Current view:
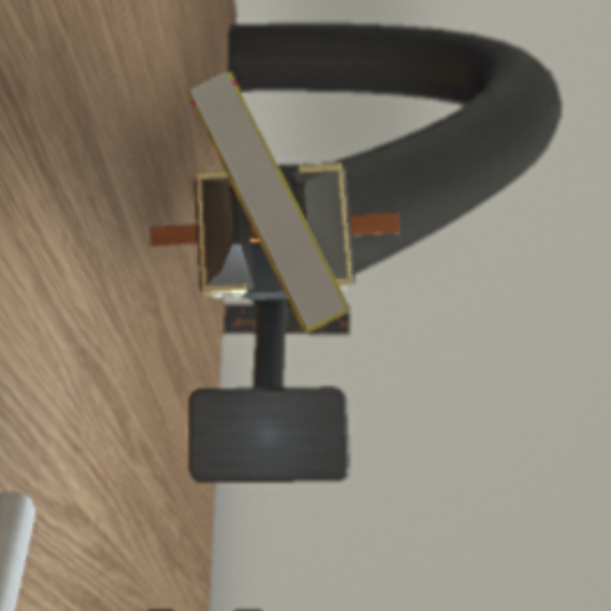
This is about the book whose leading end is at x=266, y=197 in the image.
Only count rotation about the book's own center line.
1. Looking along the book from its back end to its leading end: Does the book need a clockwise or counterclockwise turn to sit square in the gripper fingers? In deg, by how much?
counterclockwise, 23°
